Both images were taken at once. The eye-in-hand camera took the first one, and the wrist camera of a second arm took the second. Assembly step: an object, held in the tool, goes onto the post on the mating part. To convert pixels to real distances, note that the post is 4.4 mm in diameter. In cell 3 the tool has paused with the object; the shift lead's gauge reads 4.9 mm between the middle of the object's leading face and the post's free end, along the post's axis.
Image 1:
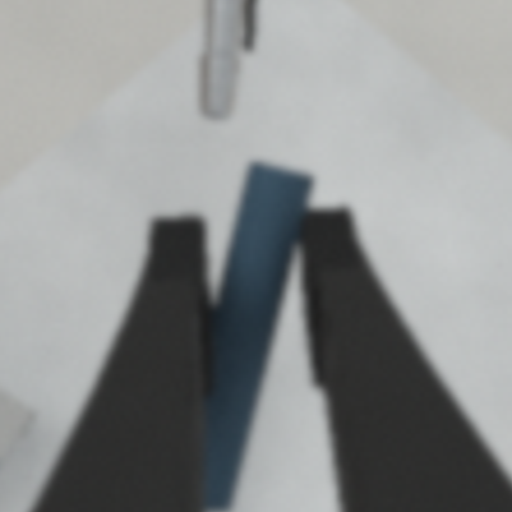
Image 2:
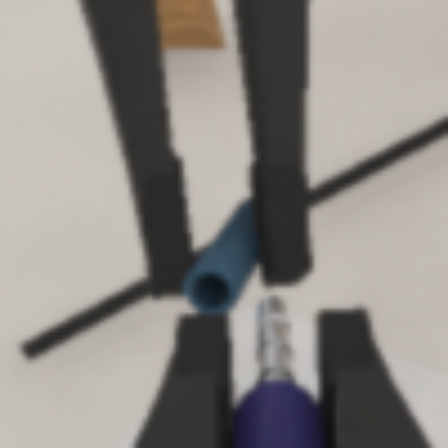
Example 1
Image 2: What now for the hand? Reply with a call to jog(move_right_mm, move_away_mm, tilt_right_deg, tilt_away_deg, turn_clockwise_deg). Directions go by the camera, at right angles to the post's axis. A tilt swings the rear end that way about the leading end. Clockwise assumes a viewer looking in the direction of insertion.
jog(7.5, -0.1, -10, -7, 0)
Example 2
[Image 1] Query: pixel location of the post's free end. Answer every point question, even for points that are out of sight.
[215, 116]
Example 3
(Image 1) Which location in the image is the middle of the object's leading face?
[282, 168]
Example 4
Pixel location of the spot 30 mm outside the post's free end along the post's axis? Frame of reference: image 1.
[190, 403]
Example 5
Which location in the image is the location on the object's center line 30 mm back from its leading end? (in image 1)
[212, 445]
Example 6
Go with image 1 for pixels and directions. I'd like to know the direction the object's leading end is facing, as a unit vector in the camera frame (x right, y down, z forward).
[0.25, -0.97, -0.01]
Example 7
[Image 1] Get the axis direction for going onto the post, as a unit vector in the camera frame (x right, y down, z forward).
[0.07, -0.99, 0.10]
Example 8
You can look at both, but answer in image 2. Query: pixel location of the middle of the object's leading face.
[211, 291]
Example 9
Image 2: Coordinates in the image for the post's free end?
[272, 307]
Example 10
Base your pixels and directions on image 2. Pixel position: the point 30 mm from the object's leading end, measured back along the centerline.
[250, 229]
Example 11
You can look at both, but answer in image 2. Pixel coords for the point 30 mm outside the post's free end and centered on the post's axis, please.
[267, 217]
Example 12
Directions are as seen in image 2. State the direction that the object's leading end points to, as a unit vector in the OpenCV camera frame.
[-0.09, 0.36, -0.93]
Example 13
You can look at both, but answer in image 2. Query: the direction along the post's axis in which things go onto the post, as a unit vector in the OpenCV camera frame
[0.08, 0.47, -0.88]
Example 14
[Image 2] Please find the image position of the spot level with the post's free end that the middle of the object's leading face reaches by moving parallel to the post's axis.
[210, 308]
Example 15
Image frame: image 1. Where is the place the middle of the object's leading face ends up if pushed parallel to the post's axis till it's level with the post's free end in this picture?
[286, 121]
